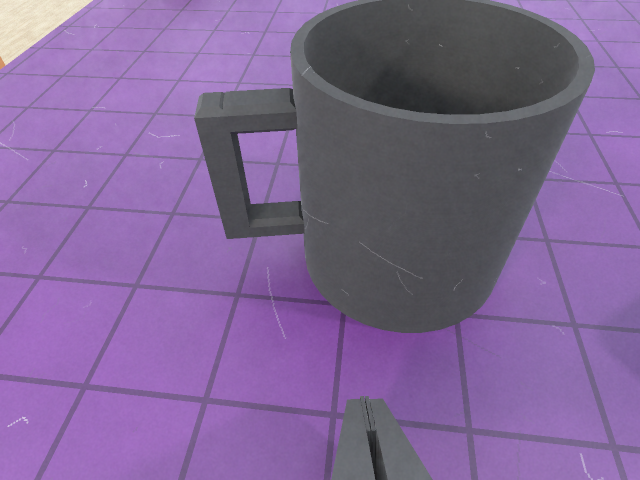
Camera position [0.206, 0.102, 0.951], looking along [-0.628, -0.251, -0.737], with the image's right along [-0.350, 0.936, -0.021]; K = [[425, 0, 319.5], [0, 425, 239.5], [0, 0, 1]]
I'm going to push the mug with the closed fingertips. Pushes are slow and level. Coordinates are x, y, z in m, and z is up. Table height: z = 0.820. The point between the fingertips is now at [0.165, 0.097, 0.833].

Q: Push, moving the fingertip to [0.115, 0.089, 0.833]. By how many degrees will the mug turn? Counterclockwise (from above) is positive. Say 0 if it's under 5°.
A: 0

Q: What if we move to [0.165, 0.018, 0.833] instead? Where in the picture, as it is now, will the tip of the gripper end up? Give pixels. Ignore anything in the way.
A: [125, 337]

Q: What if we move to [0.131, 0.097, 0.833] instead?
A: [394, 323]

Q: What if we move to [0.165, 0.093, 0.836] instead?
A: [352, 415]

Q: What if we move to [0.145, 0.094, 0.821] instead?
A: [370, 375]

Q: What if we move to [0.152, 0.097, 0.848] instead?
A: [381, 358]
